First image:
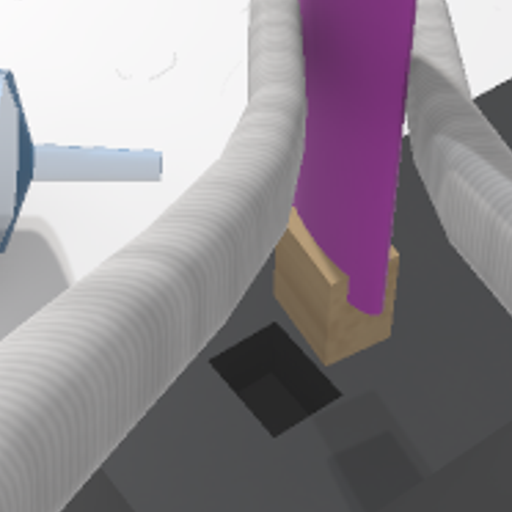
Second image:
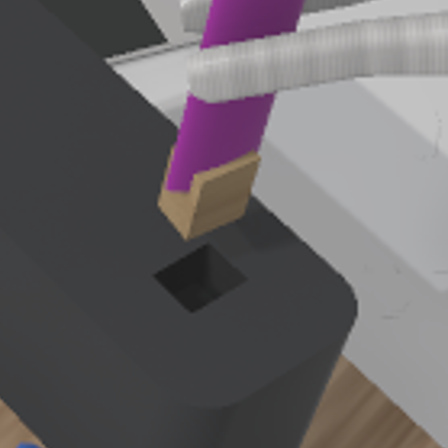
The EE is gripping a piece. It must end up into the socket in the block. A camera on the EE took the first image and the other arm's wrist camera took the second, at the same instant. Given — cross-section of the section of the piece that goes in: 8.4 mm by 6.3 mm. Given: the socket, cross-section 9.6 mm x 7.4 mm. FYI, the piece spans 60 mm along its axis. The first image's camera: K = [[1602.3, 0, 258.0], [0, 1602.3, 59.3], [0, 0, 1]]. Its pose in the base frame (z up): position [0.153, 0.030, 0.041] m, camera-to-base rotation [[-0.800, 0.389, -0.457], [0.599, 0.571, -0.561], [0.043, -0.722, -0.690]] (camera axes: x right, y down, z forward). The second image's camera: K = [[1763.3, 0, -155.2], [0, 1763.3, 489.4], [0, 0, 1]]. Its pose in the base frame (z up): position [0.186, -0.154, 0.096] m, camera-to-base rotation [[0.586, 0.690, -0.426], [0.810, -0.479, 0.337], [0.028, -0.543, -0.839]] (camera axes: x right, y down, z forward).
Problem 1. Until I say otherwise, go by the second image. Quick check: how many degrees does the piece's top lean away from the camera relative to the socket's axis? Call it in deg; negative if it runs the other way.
-2
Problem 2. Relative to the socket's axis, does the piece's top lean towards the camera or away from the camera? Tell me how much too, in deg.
2° towards
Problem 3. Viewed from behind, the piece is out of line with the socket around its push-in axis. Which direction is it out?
Clockwise
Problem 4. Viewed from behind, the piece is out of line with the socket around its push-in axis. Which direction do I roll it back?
Counterclockwise
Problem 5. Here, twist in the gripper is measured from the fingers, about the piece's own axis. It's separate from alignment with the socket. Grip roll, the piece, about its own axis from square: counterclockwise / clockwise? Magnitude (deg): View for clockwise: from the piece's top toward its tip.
30° counterclockwise
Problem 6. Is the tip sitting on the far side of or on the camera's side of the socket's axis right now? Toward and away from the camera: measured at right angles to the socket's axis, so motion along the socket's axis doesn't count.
Far side
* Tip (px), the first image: (331, 318)
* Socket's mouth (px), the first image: (274, 377)
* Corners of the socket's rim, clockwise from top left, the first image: (207, 360), (275, 321), (343, 395), (274, 438)
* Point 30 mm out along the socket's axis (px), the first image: (295, 138)
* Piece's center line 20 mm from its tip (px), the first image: (343, 152)
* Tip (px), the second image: (200, 212)
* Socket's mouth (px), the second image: (200, 277)
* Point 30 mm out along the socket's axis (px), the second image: (253, 103)
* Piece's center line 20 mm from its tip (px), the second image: (232, 96)
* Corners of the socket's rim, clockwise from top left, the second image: (151, 275), (208, 242), (248, 279), (191, 314)
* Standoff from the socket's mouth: 7.2 mm
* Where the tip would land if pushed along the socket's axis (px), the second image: (188, 250)
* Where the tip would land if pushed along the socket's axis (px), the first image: (324, 369)
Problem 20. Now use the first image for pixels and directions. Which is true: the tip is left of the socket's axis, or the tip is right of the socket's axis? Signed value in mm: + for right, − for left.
4.2
